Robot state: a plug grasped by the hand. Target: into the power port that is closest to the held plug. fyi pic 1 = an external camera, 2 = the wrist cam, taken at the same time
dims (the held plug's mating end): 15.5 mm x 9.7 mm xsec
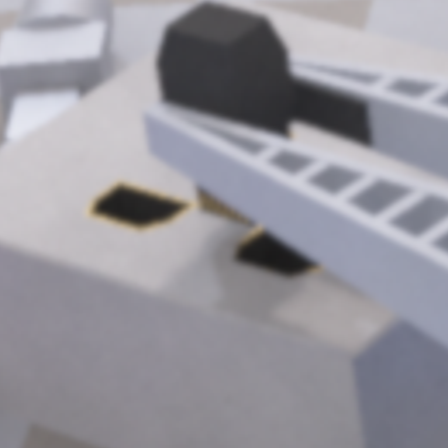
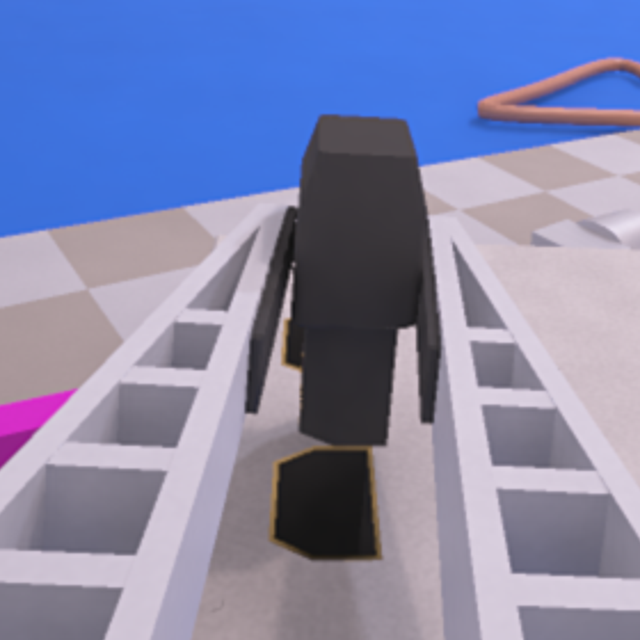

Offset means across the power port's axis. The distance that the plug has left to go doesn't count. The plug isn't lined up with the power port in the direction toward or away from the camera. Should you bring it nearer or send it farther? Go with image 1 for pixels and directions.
Nearer

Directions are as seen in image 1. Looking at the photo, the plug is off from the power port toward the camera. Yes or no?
No

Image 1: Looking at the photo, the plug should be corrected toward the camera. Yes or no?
Yes

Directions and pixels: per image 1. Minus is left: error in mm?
-5 mm
